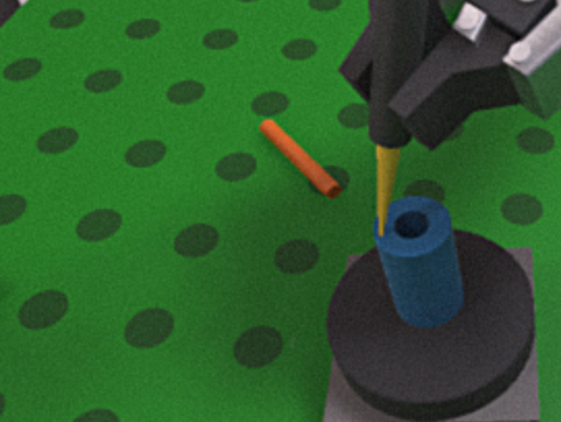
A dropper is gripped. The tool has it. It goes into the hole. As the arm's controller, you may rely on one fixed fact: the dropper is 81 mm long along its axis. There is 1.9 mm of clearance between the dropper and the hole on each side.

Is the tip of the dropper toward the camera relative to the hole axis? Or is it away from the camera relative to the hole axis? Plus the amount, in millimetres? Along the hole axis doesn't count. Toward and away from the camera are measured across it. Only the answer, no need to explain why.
0.9 mm toward
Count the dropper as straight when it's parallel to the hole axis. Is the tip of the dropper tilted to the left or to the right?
The tip is tilted to the left.
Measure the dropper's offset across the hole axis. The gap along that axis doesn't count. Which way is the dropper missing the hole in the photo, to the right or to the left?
It's missing it to the left.
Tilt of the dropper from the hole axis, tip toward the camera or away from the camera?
Toward
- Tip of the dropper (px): (380, 234)
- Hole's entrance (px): (411, 224)
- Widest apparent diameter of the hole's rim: 37 px
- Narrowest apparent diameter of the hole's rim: 27 px
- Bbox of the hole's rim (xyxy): [393, 210, 429, 238]
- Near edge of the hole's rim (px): (415, 238)
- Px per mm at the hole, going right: 3.6
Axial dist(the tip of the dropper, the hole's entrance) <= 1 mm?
Yes
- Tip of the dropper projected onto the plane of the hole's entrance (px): (381, 234)
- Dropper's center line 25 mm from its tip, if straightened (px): (362, 171)
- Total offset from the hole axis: 9.0 mm
